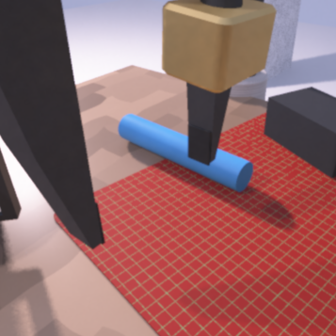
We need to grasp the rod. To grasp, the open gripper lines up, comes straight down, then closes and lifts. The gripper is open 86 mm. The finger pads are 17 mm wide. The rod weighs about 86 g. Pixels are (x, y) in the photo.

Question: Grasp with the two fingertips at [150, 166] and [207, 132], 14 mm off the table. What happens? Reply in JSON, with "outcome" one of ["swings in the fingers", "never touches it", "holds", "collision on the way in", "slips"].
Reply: {"outcome": "holds"}
